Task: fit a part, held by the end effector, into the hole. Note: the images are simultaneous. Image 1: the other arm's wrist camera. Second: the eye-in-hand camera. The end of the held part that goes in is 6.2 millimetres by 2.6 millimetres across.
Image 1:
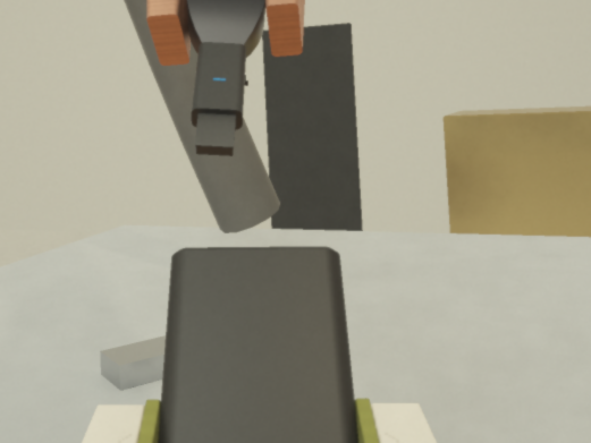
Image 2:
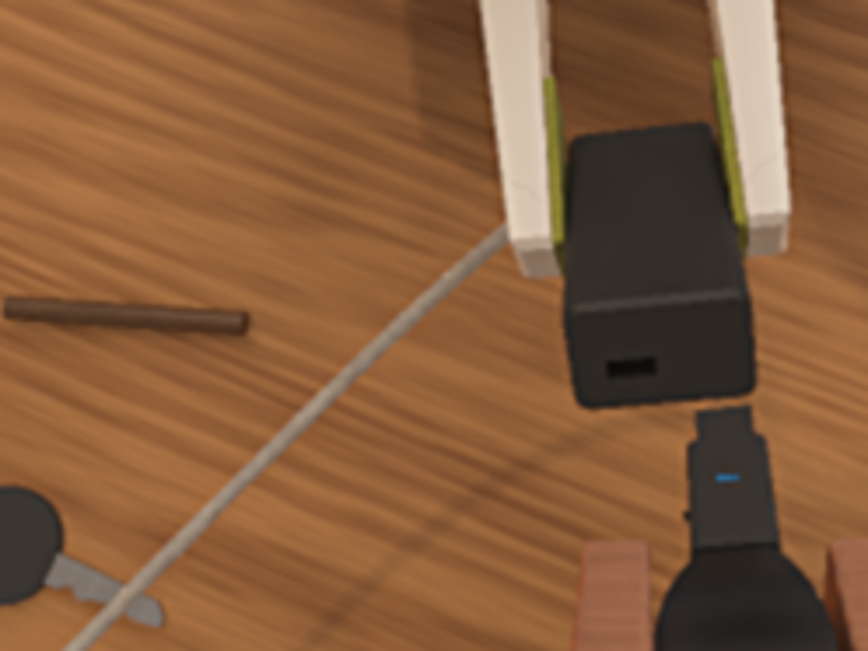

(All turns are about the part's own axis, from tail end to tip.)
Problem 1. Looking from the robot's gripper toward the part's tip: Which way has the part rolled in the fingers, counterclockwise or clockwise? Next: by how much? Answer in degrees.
Counterclockwise, 9 deg

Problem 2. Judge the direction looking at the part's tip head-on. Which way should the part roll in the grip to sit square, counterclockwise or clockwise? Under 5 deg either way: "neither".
Counterclockwise

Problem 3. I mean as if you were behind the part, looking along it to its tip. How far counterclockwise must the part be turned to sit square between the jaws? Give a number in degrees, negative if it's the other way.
-9

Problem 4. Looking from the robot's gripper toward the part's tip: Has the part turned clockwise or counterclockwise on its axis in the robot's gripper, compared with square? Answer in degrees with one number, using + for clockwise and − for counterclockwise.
-9
